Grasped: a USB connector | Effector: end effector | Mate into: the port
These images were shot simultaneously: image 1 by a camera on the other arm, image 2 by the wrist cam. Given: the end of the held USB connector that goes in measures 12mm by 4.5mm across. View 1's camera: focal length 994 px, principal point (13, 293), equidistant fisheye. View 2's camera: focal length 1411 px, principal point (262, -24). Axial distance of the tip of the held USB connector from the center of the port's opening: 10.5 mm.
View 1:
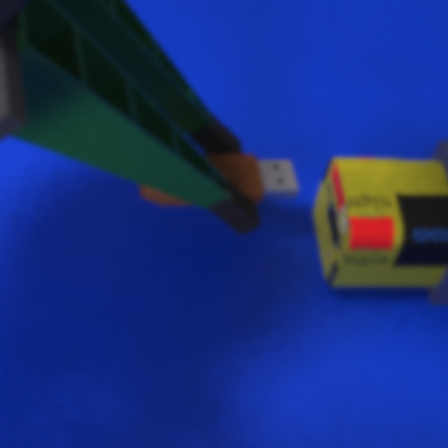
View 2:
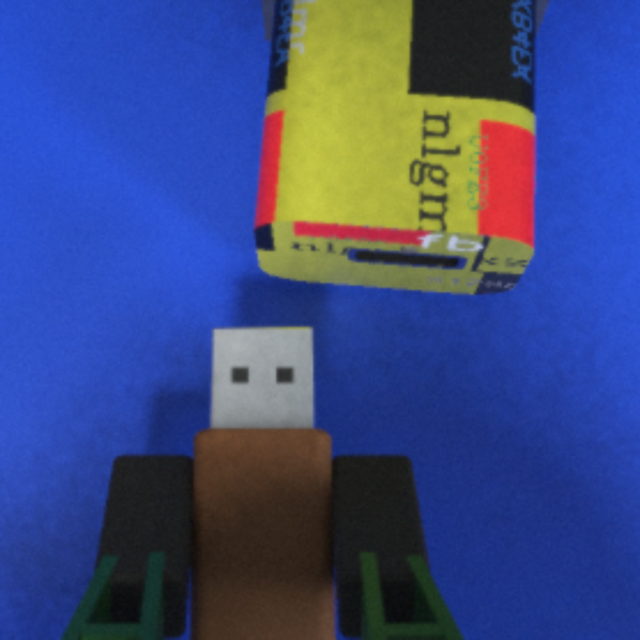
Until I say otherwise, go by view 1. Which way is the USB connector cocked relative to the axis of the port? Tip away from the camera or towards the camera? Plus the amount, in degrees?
away, 6.7 degrees

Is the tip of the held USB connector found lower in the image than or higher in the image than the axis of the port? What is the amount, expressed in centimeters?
higher, 1.40 cm

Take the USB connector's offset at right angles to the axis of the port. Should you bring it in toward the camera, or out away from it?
In toward the camera

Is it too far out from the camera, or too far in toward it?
Too far out from the camera, 9.6 mm.
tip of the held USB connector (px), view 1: (293, 178)
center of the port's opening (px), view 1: (333, 224)
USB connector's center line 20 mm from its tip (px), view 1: (233, 179)
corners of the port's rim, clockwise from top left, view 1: (332, 203), (338, 236), (334, 246), (328, 212)
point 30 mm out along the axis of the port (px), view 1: (238, 223)
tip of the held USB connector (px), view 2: (262, 331)
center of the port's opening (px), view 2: (406, 258)
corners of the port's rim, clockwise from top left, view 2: (356, 249), (459, 257), (456, 267), (355, 259)
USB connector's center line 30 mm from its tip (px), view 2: (262, 603)
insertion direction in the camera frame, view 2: [0.09, -0.91, 0.41]
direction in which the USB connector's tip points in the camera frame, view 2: [0.00, -0.87, 0.49]
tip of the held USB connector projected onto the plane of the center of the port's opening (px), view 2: (269, 246)
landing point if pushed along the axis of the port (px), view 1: (325, 179)
